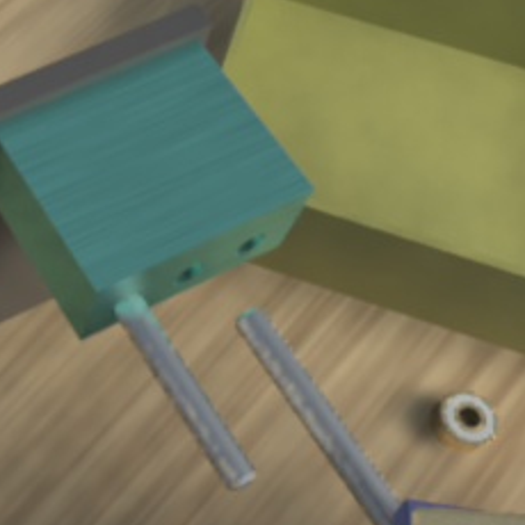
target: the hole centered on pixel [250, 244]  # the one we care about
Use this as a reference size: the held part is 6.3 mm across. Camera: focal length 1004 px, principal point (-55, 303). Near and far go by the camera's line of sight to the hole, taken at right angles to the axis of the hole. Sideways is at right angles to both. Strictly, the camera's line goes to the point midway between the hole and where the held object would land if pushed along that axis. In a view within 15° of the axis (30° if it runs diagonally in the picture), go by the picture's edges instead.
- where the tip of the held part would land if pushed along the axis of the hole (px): (210, 262)
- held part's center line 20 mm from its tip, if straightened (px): (307, 400)
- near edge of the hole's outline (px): (247, 240)

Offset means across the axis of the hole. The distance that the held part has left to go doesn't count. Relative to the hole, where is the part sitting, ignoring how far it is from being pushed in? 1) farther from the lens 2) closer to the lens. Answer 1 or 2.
2
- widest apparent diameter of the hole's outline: 35 px
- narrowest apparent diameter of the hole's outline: 9 px
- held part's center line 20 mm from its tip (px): (307, 400)
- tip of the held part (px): (246, 313)
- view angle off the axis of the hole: 74°

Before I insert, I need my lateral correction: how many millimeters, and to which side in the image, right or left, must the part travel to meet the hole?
8.3 mm, right

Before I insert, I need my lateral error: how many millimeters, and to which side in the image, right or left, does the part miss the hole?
8.3 mm, left
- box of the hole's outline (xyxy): [235, 233, 265, 255]
